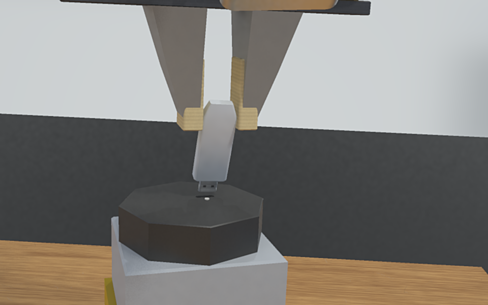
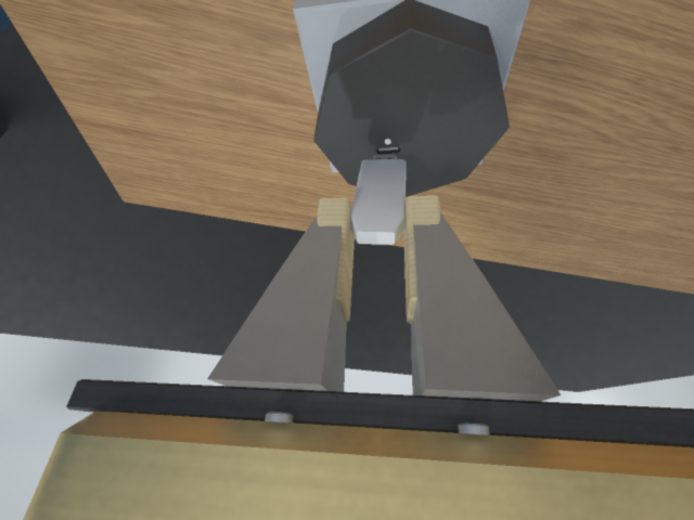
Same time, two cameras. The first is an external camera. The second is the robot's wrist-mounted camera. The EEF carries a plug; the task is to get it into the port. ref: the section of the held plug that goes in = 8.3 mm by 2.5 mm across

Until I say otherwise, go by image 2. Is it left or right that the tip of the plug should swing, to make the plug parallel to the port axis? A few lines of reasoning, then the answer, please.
Tip at x=384, y=157
30 mm back along its center line: x=379, y=206
If it were straight, that would be at x=384, y=227
The difference has a component of 5.1 px left
At about 3.39 px/mm, that's 5.1 / 3.39 = 1.5 mm
Its tail end leans asin(1.5 / 30) = 3° that way, so its tip points right
Answer: left
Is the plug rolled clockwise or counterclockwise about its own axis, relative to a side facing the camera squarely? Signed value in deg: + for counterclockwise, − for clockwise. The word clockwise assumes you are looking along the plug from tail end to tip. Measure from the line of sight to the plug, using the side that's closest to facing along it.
6
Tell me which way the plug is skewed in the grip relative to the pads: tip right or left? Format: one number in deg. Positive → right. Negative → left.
3
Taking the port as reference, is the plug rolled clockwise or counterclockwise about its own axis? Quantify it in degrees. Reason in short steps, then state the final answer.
Across its tip, its midline runs from x=373, y=157 to x=396, y=157
Matched to the port, that would run from x=373, y=158 to x=396, y=157
So it's rolled about 1° clockwise
Answer: clockwise, 1°
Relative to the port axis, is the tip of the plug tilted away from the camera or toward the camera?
away
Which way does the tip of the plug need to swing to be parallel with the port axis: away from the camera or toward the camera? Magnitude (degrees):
toward, 17°
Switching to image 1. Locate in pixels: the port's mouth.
x=204, y=196
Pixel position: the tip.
x=207, y=190
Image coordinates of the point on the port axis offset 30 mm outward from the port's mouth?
x=206, y=130
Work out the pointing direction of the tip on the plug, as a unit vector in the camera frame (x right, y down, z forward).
[-0.16, 0.86, 0.48]
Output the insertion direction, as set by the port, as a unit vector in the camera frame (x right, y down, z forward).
[-0.04, 0.97, 0.23]
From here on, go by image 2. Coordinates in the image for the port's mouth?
x=388, y=150
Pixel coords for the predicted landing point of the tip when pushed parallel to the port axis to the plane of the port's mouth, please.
x=384, y=153
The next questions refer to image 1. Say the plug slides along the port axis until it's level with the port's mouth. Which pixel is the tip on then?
x=206, y=195
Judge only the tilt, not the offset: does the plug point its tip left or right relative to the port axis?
left
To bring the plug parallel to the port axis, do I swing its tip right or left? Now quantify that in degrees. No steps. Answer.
right, 6°
